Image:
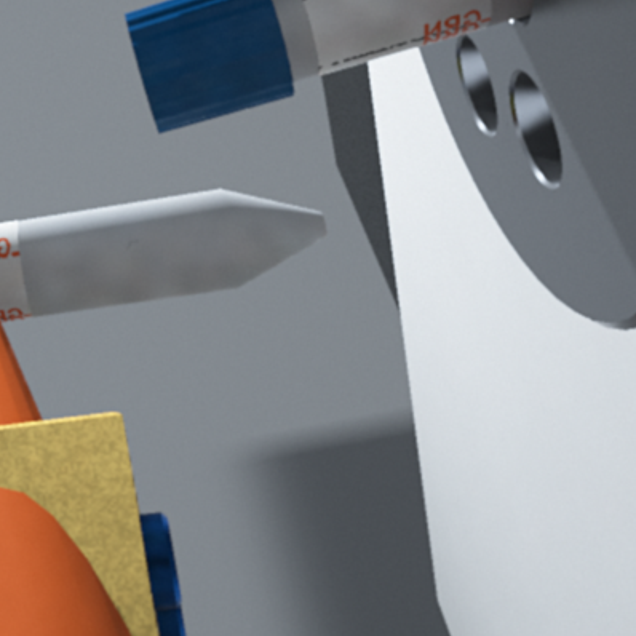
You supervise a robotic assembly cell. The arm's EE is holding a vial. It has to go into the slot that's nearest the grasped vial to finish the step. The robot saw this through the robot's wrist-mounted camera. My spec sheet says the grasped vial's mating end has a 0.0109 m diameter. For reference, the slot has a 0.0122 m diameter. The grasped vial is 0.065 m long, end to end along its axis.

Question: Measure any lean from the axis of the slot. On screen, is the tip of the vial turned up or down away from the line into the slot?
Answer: down
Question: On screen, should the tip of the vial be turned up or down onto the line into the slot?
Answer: up
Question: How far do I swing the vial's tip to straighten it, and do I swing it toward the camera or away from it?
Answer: 6.6°, toward the camera
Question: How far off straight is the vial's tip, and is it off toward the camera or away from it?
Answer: 6.6°, away from the camera
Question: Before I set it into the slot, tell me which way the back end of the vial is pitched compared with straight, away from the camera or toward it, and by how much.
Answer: Toward the camera by 6.6°
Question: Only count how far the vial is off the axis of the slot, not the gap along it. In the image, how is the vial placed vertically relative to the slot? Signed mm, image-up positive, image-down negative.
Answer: -4.3 mm
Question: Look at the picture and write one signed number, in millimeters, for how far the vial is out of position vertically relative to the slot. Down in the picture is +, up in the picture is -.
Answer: +4.3 mm
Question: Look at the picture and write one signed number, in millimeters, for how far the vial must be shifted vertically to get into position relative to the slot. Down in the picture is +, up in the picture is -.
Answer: -4.3 mm
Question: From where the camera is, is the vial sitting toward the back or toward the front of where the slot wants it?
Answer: front
